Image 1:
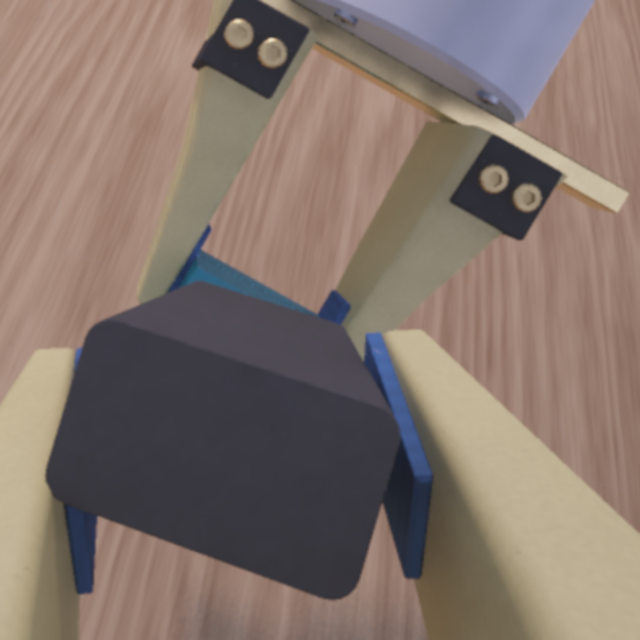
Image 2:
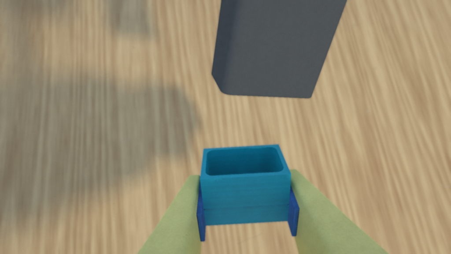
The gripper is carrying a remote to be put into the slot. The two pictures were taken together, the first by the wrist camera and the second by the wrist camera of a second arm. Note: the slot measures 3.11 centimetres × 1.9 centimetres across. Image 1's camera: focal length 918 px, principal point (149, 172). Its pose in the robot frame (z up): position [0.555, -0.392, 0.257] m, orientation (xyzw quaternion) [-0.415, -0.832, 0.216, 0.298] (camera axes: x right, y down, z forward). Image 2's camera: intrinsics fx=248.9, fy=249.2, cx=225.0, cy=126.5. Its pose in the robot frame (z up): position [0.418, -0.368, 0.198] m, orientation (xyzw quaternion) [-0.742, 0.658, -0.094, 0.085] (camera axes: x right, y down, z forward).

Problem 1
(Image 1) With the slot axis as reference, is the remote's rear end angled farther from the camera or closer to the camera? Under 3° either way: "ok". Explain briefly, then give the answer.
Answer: Tip at (255, 350)
50 mm back along its center line: (238, 397)
If it were straight, that would be at (294, 471)
The difference has a component of 82.0 px closer to the camera
At about 7.67 px/mm, that's 82.0 / 7.67 = 10.7 mm
Its rear end leans asin(10.7 / 50) = 12° that way, so its tip points farther from the camera
Answer: closer

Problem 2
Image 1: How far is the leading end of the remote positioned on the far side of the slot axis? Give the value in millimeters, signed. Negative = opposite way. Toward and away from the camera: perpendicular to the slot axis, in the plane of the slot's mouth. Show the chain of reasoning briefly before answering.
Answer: Image 1: tip at (255, 350), slot at (241, 349)
Image 2: tip at (260, 85), slot at (243, 160)
Let g be the gap along the axis, d the offset away from image 1's camera, and s the offset to the right in image 1
s ≈ 2.7 mm
In image 1 it looks 0.7 mm out along the axis: 0.31 g + 0.95 d - 0.02 s = 0.7
In image 2 it looks 24.0 mm out along the axis: 0.83 g + 0.36 d - 0.43 s = 24.0
Solving: g = 34.9 mm, d = -10.6 mm
Answer: -10.6

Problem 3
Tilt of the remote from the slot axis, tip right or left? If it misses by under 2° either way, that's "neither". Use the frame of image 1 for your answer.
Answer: right

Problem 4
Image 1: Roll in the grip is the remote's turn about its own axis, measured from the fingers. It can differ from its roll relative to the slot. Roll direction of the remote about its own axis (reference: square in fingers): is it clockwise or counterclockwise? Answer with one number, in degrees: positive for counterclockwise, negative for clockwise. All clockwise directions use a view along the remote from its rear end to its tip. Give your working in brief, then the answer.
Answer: Across its tip, its midline runs from (175, 324) to (337, 376)
Square in the fingers, that would run from (172, 353) to (341, 347)
So it's rolled about 20° clockwise
Answer: -20

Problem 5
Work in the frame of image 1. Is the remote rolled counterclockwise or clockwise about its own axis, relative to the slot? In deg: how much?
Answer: counterclockwise, 13°

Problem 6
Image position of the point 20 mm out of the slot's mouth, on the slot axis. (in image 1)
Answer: (249, 380)

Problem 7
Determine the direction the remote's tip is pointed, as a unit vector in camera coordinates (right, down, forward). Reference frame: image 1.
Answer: [0.16, 0.07, 0.99]

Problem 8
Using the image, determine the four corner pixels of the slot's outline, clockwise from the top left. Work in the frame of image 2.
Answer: (207, 150), (275, 146), (285, 171), (204, 176)

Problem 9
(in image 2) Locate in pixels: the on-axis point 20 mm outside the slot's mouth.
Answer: (241, 116)

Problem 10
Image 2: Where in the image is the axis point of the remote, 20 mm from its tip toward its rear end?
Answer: (276, 19)

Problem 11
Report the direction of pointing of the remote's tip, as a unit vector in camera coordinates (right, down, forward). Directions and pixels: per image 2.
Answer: [-0.16, 0.84, 0.51]

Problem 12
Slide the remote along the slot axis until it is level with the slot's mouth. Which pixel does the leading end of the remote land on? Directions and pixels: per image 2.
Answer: (259, 172)

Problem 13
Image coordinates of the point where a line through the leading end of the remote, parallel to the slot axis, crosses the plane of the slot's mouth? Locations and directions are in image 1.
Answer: (239, 301)

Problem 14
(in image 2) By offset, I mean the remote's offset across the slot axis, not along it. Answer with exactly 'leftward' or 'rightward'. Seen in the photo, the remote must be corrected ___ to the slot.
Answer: leftward

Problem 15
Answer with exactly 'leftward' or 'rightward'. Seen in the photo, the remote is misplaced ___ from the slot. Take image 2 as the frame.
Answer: rightward

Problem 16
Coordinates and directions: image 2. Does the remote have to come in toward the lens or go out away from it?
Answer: out

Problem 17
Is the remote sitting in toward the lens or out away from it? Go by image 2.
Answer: in
